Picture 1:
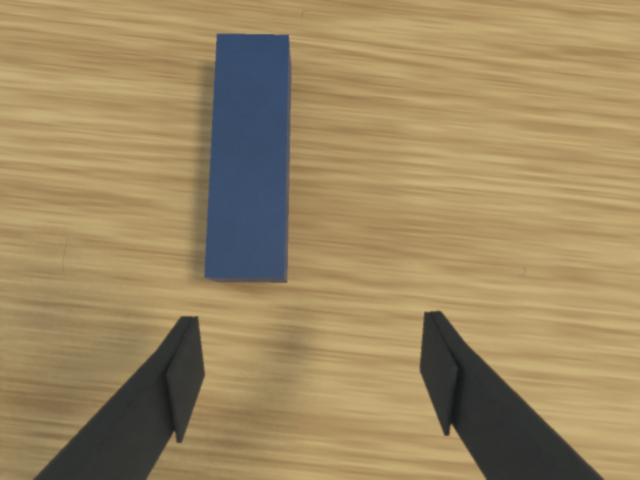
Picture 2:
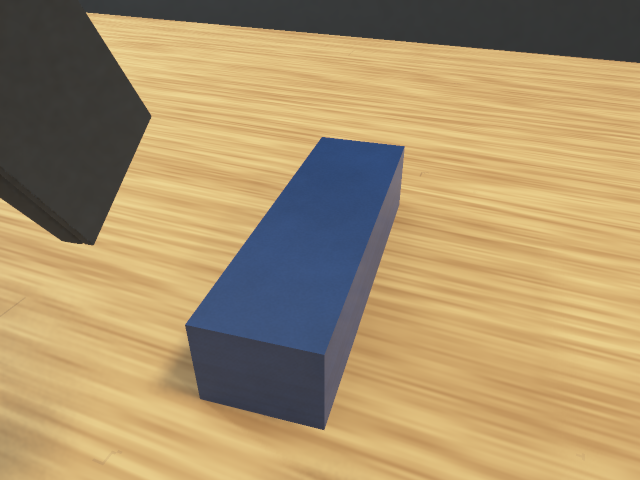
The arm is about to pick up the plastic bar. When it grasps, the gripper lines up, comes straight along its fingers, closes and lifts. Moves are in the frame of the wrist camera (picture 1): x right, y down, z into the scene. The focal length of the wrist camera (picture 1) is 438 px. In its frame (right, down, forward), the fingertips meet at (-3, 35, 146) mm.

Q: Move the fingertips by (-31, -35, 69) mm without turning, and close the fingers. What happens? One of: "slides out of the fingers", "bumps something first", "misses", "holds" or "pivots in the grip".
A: holds
